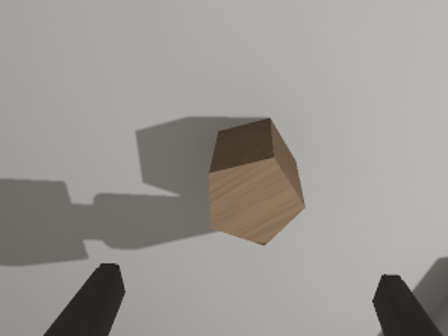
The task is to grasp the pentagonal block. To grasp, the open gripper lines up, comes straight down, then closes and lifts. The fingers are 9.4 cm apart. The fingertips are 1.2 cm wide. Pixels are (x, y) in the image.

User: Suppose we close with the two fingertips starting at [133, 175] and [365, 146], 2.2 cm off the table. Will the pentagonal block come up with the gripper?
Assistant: Yes.
